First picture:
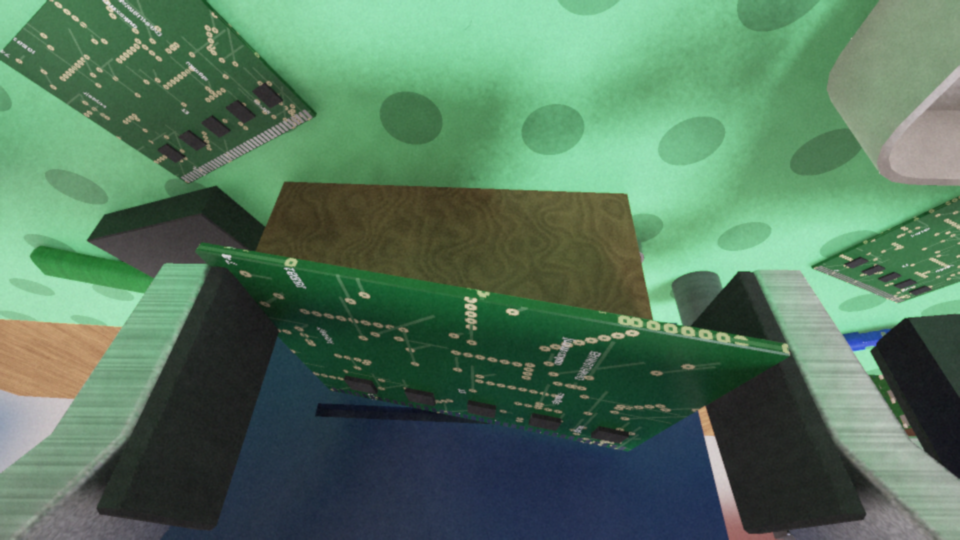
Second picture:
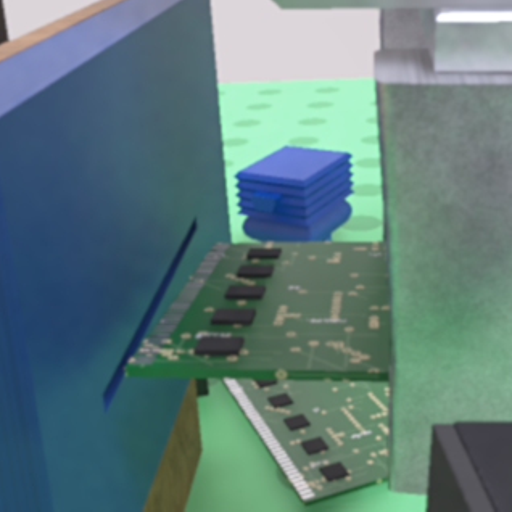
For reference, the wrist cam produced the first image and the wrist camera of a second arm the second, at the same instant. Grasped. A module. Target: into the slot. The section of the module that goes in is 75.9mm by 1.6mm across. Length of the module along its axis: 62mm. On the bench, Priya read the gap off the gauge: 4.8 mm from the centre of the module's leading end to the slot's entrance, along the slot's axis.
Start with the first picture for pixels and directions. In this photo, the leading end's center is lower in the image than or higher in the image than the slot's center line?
lower
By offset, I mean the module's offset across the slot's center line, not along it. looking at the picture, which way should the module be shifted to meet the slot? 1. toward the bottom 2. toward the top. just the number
2
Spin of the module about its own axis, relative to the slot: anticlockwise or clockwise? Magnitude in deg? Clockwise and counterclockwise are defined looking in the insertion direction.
9° clockwise
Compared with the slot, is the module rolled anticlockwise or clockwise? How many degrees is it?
9° clockwise
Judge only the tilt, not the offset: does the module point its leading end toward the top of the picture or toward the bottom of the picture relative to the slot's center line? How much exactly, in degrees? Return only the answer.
0°
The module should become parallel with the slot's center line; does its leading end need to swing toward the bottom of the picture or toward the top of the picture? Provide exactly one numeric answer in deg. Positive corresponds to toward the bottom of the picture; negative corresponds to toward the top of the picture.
0
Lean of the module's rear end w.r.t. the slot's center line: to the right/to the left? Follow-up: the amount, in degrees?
0°
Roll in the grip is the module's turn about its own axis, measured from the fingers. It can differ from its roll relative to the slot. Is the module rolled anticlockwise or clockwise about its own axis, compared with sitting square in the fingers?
clockwise
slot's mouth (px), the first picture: [463, 416]
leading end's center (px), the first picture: [474, 416]
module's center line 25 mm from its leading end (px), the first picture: [474, 386]
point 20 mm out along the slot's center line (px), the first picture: [460, 393]
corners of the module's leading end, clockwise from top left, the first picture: [338, 386], [621, 443], [620, 450], [336, 392]
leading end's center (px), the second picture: [179, 295]
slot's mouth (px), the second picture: [159, 294]
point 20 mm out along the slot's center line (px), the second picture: [257, 294]
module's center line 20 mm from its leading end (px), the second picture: [280, 295]
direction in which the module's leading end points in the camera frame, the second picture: [-0.98, 0.04, 0.20]
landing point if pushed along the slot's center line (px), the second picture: [155, 295]
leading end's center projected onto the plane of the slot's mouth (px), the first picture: [474, 421]
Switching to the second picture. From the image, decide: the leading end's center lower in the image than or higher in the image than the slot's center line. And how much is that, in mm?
0 mm
